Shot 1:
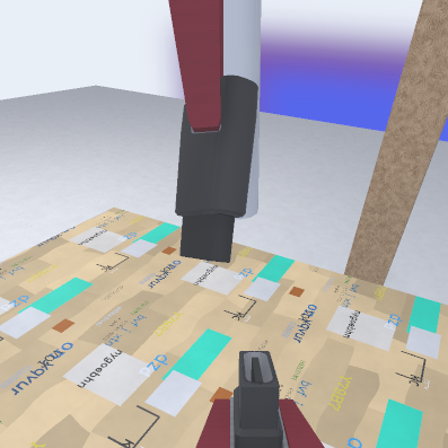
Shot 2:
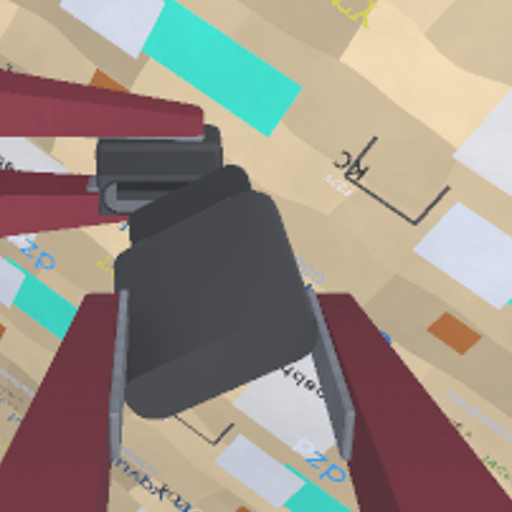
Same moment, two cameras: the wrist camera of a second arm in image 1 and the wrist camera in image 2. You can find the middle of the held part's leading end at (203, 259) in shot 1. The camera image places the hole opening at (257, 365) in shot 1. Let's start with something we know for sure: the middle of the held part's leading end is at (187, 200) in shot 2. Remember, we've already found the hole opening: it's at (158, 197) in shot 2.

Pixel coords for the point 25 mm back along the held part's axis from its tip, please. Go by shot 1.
(212, 154)
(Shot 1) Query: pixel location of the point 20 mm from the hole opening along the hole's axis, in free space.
(259, 291)
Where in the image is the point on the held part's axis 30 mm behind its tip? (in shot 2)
(211, 327)
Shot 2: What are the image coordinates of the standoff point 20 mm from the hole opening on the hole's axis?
(157, 250)
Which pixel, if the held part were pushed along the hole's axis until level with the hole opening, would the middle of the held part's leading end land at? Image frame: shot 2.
(184, 133)
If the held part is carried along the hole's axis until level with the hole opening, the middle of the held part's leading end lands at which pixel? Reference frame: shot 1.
(204, 358)
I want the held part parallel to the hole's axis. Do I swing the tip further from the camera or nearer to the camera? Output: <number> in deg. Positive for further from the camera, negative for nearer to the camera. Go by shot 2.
6
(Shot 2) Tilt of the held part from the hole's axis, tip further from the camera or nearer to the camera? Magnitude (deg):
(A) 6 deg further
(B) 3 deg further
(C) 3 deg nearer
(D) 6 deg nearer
D
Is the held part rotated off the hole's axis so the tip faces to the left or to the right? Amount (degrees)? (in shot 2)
left, 5 deg
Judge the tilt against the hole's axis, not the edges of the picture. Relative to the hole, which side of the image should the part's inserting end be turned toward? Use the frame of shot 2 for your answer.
Right
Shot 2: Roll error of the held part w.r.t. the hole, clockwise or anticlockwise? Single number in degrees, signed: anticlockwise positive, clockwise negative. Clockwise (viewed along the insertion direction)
29
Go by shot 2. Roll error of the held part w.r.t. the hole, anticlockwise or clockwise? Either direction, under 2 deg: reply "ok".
anticlockwise
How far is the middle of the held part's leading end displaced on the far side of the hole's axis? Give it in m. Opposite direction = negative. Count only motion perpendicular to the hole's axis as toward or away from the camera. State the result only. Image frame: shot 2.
-0.014
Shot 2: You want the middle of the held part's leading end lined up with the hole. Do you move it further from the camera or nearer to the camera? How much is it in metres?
further, 0.014 m
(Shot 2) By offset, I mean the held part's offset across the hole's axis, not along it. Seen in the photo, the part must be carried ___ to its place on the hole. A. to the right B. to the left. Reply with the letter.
B
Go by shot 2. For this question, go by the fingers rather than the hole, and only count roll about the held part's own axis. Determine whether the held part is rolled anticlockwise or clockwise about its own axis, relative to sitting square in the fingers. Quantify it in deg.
anticlockwise, 29 deg
